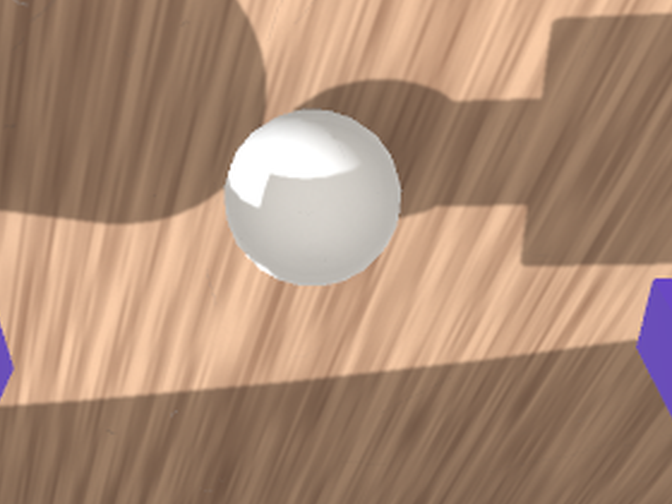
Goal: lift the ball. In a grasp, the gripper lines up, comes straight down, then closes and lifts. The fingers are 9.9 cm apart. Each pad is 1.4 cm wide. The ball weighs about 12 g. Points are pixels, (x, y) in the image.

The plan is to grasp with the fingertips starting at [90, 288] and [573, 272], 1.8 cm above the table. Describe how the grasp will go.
It slips out as the fingers close.
